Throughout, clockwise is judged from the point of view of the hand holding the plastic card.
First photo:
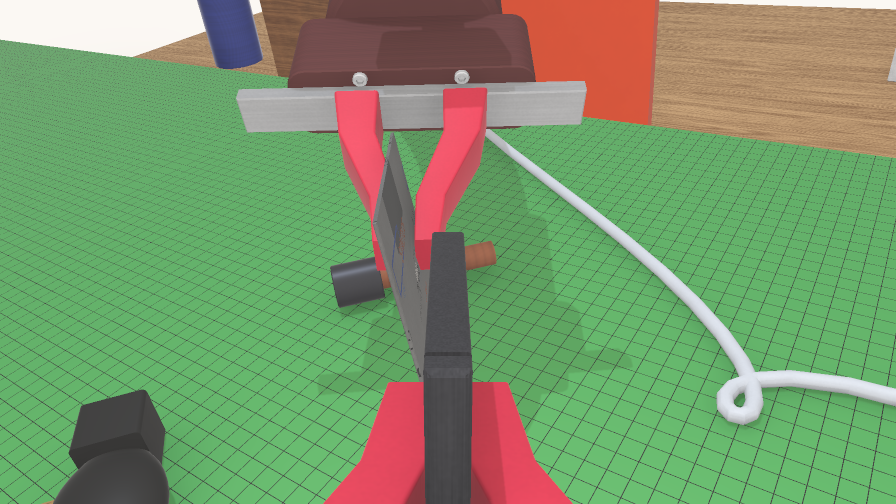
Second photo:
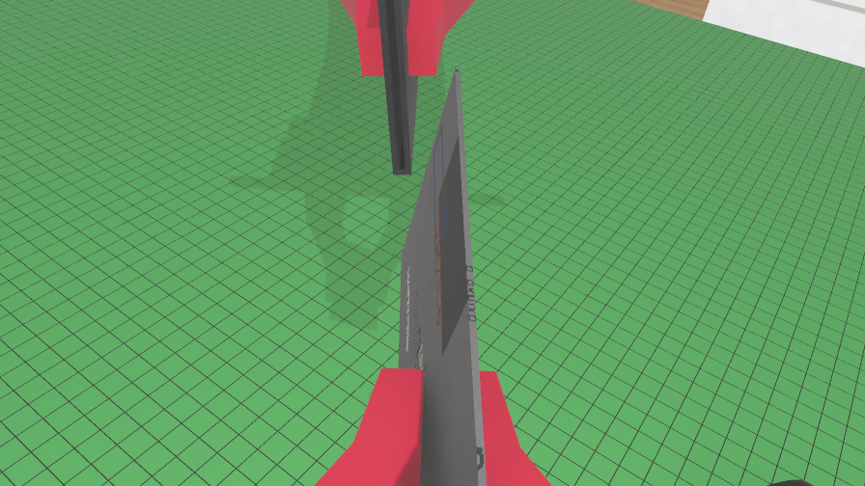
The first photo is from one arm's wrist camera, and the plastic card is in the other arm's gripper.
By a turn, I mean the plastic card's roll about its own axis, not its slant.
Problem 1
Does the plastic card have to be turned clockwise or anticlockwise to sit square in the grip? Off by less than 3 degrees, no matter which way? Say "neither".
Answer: anticlockwise
